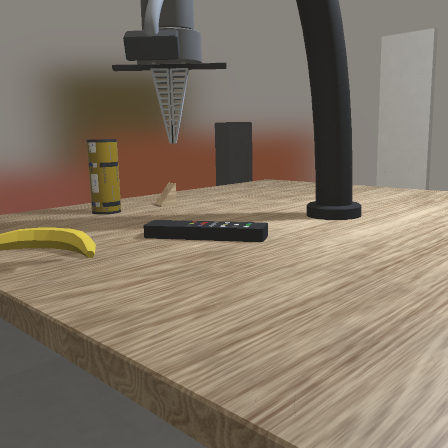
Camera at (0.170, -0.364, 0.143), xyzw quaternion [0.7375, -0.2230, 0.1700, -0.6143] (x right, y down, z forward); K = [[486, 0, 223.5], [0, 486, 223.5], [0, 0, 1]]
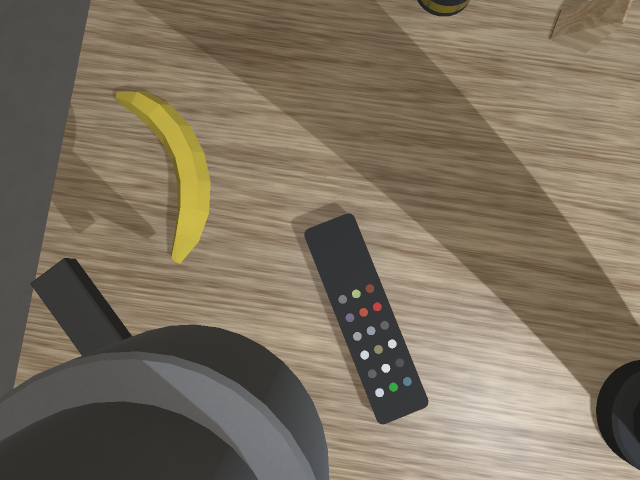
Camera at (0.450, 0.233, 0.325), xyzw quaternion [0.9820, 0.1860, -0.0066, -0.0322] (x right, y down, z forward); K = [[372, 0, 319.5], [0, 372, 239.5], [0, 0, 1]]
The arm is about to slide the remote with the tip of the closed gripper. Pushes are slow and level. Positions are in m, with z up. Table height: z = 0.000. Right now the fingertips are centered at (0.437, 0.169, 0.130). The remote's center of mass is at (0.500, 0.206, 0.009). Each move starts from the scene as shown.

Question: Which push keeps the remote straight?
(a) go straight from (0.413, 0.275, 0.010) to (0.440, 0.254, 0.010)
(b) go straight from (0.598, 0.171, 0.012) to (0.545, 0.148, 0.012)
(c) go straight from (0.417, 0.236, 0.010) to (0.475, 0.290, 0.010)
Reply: (a)

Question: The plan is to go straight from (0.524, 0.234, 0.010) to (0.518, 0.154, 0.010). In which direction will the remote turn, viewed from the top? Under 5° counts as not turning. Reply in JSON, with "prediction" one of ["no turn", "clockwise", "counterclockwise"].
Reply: {"prediction": "clockwise"}

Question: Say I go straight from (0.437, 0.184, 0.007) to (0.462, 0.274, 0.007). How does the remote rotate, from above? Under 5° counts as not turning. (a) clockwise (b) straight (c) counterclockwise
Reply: a

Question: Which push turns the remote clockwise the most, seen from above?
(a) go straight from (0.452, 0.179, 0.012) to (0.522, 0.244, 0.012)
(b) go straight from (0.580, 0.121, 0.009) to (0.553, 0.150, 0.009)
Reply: (a)
